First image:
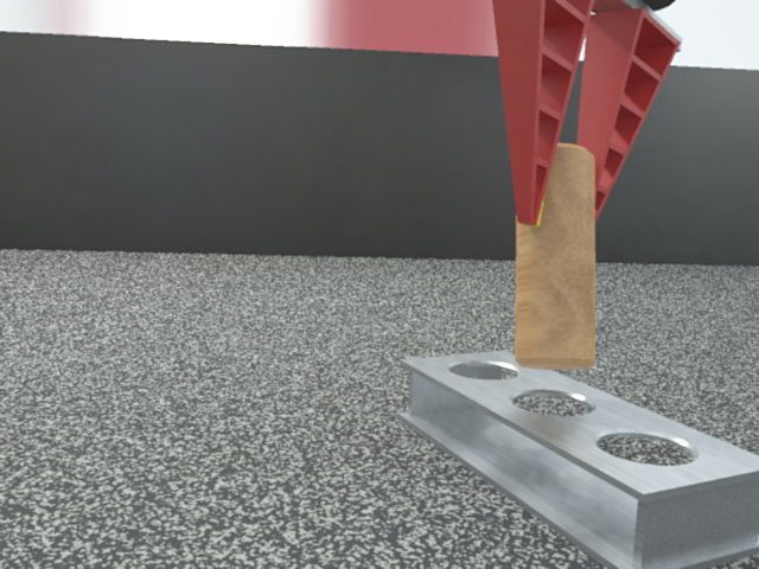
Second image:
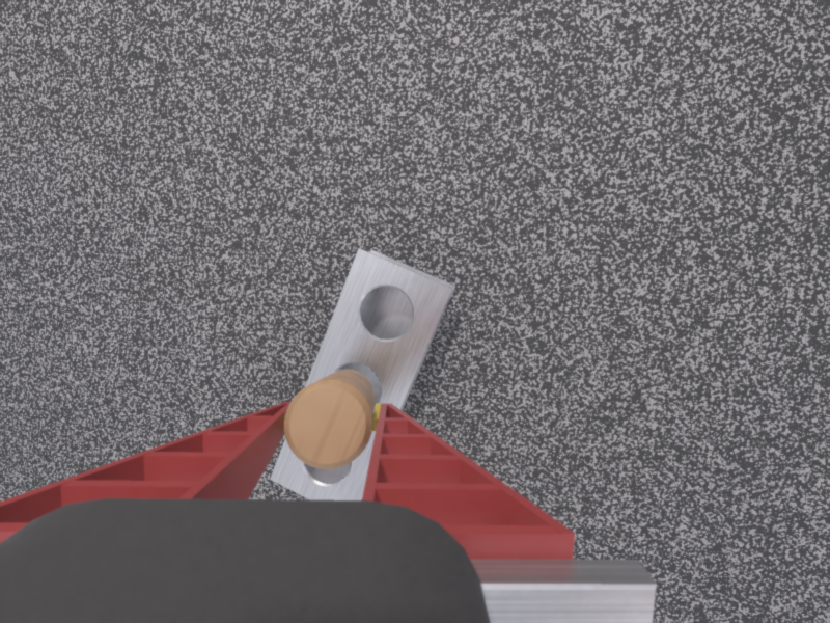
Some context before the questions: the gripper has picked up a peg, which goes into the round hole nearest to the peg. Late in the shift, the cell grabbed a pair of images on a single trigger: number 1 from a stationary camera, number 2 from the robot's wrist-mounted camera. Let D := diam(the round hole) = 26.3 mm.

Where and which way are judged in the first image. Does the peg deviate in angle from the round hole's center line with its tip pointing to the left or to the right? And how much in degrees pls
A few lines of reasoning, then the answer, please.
Tip at (554, 367)
50 mm back along its center line: (555, 220)
If it were straight, that would be at (565, 215)
The difference has a component of 10.0 px to the left
At about 3.11 px/mm, that's 10.0 / 3.11 = 3.2 mm
Its back end leans asin(3.2 / 50) = 4° that way, so its tip points to the right
Final answer: 4 deg right
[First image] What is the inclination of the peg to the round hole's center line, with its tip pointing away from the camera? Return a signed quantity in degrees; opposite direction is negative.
-19
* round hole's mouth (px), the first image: (552, 402)
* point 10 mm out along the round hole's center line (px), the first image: (554, 372)
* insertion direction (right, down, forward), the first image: [-0.03, 0.99, 0.15]
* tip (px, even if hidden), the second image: (346, 396)
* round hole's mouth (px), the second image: (354, 389)
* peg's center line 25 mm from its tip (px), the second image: (342, 403)
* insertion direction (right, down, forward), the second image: [0.17, -0.11, 0.98]
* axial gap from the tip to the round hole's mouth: 11.8 mm
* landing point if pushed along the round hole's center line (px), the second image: (354, 389)
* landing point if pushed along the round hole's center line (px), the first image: (552, 402)
